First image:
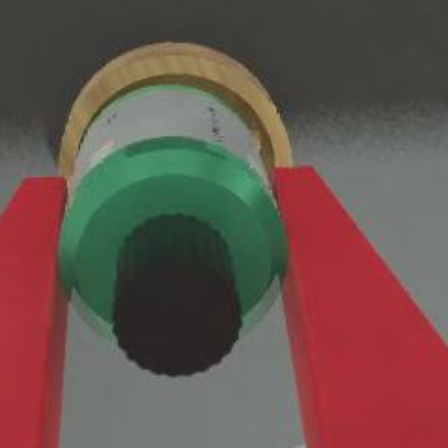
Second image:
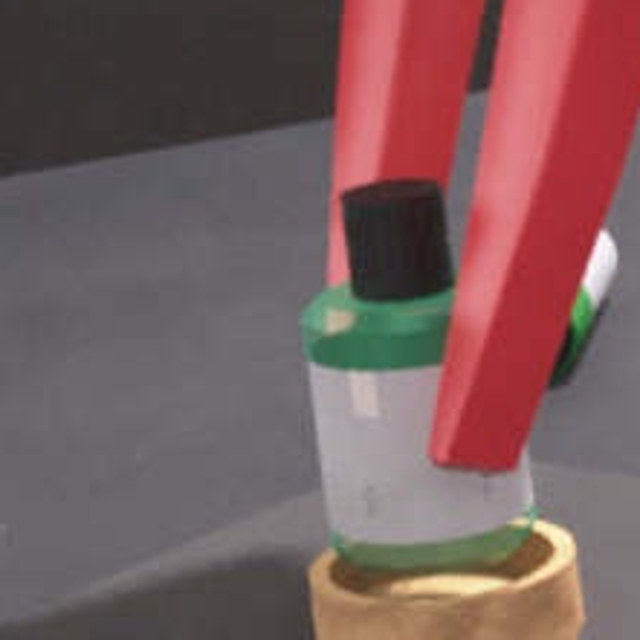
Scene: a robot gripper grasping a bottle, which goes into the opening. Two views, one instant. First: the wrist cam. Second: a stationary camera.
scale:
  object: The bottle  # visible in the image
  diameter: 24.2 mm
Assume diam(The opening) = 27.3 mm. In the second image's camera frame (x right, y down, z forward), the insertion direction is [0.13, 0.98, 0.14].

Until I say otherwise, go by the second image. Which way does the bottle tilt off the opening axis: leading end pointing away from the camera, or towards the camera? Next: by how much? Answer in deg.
0 degrees

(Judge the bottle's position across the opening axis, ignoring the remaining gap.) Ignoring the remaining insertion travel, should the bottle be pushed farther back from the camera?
Yes.

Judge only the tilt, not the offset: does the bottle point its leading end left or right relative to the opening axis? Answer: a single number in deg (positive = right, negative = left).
0

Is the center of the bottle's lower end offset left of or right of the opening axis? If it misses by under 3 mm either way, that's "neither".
neither
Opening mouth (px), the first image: x=176, y=173
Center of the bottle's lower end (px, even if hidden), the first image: x=168, y=171
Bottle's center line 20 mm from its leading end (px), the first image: x=171, y=226
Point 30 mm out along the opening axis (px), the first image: x=182, y=262
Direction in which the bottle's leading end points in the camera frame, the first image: [-0.07, -0.44, 0.90]
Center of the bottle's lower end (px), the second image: x=435, y=548
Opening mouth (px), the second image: x=441, y=559
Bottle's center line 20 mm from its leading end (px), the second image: x=415, y=385
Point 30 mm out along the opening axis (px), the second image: x=410, y=315
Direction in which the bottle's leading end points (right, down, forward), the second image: [0.13, 0.98, 0.13]
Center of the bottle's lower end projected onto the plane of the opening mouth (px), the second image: x=437, y=563
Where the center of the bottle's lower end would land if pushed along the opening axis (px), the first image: x=168, y=166
